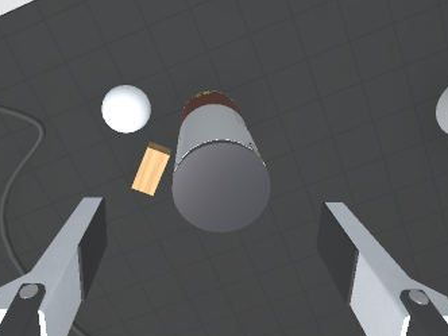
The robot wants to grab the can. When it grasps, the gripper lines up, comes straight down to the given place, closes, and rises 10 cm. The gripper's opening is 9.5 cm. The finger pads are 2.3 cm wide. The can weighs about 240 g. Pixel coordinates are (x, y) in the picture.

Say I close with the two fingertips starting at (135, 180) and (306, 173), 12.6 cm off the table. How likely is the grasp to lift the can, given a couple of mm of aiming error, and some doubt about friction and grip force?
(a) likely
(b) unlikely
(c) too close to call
a
